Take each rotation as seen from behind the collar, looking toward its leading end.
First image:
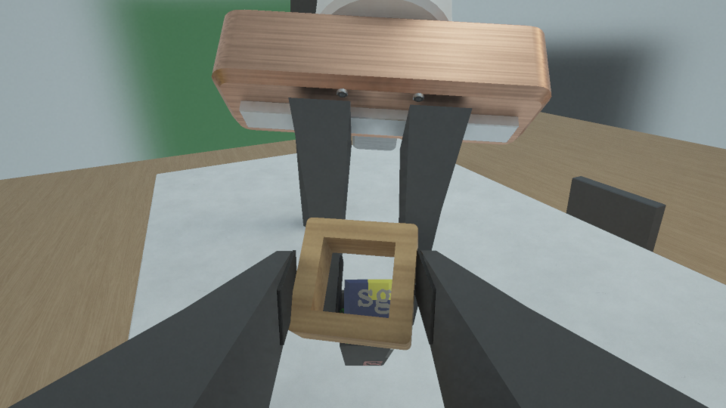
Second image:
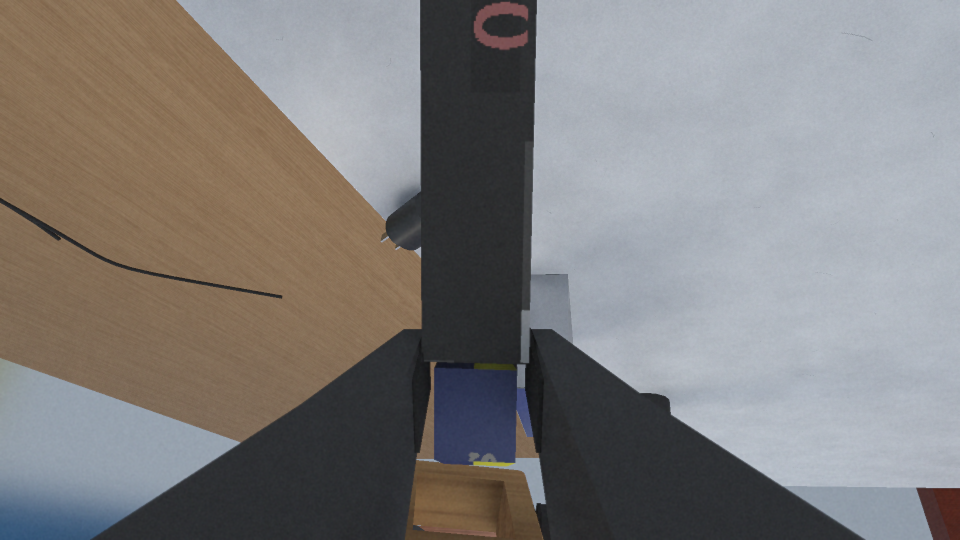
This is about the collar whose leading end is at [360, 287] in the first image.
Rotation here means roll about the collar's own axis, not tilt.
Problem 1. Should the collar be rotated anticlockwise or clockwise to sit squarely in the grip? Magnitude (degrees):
Anticlockwise, 8°

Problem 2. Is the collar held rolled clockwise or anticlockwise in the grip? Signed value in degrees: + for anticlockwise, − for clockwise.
-8
